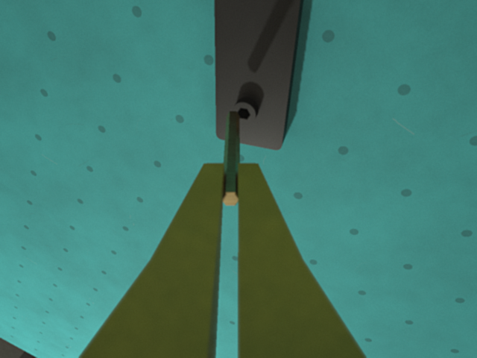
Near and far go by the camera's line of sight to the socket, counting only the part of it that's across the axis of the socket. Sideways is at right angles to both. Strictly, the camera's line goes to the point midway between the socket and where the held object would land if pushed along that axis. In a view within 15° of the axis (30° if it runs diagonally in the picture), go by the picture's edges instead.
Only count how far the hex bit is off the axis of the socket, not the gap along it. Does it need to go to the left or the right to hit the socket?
right
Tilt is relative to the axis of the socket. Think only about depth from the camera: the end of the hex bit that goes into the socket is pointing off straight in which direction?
Away from the camera
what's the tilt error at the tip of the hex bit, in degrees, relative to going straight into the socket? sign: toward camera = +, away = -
-12°
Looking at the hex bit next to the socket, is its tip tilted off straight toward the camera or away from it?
Its tip is tilted off away from the camera.
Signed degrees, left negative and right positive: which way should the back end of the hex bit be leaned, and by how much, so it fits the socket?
-13°
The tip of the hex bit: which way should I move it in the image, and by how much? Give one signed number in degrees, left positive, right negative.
-13°
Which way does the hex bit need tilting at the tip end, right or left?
Right
